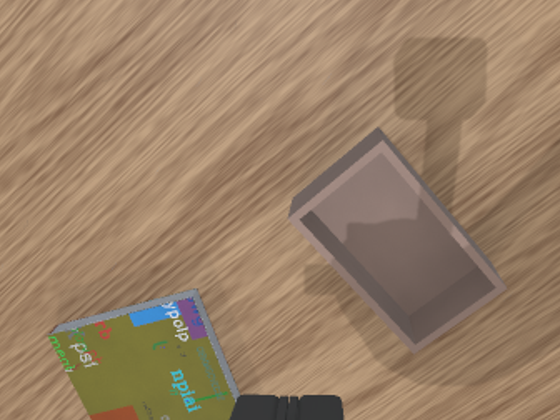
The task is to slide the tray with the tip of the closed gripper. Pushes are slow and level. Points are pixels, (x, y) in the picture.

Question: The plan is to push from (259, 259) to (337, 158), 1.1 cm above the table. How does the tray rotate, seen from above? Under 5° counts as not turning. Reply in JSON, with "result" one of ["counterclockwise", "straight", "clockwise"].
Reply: {"result": "clockwise"}
